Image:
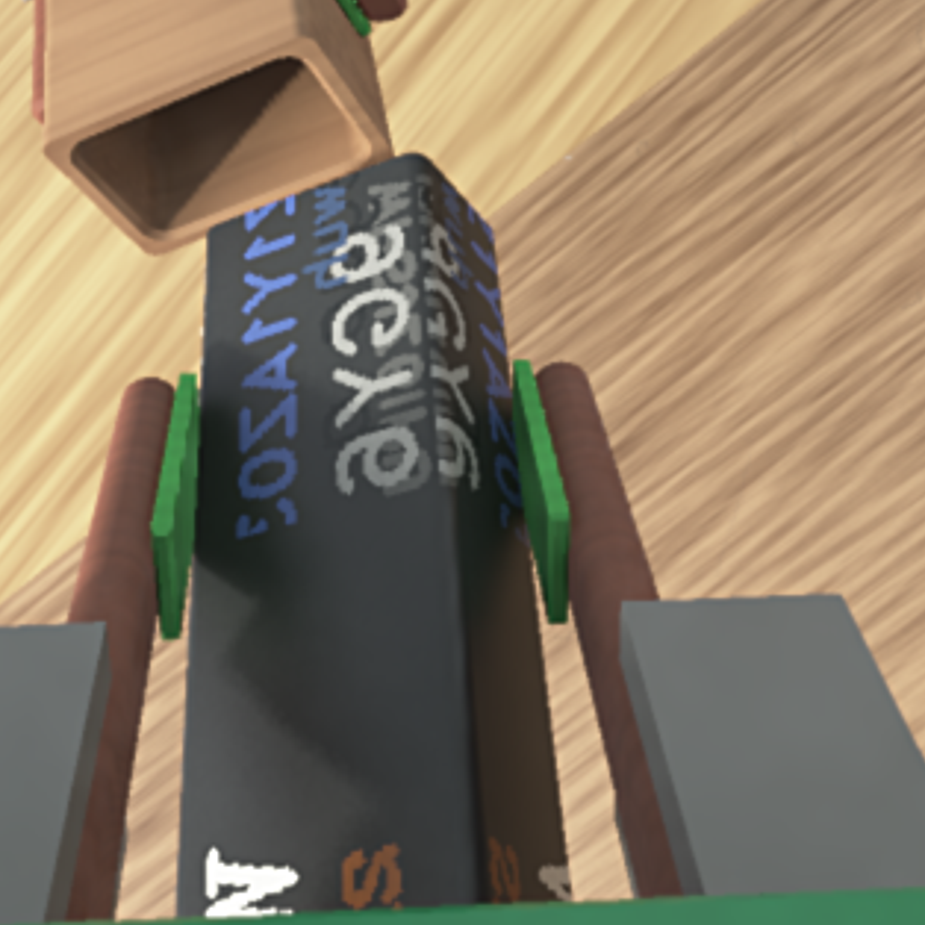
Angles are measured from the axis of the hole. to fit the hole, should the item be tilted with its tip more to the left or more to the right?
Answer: left
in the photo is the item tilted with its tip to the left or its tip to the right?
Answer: right
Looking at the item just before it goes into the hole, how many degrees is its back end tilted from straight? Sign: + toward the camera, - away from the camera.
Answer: -2°
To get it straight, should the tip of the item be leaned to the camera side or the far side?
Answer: Lean it 2° to the far side.
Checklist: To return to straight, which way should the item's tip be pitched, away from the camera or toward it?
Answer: The tip should be pitched 2° away from the camera.
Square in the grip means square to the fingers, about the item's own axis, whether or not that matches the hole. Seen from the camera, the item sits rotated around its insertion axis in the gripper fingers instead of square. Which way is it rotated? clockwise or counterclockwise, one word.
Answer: counterclockwise
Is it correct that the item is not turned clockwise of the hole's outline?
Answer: Yes
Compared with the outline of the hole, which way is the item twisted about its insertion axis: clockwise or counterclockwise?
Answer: It's twisted counterclockwise.
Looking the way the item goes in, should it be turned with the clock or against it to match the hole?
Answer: With it
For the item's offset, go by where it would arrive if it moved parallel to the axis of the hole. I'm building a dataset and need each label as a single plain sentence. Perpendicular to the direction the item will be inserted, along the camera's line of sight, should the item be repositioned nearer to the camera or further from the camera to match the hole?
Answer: It should be repositioned nearer to the camera.
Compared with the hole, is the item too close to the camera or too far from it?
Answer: Too far
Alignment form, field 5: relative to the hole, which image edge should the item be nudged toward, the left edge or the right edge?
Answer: Left edge
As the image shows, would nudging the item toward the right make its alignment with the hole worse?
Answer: Yes
